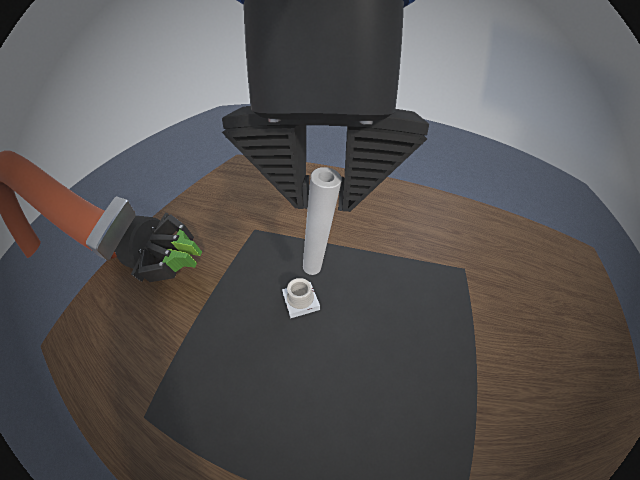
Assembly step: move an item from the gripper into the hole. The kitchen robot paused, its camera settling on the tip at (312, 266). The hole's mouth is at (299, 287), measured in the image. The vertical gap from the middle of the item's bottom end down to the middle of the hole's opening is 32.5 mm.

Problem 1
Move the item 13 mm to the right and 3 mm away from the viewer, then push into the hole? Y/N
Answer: No. That move goes the wrong way. Tilt the item's upper end 4° to the left and 15° away from the viewer, pivoting on its tip. Shift the item 13 mm to the left and 3 mm away from the viewer. Then slide it straight in.

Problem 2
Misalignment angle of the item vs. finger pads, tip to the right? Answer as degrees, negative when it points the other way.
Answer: -7

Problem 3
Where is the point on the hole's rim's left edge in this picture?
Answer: (290, 288)

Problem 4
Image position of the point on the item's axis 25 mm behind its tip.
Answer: (314, 251)

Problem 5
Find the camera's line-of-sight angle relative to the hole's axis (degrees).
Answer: 36

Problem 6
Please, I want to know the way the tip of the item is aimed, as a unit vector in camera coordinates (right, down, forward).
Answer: [-0.10, 0.54, 0.84]

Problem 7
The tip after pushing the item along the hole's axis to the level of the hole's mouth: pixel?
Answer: (312, 288)
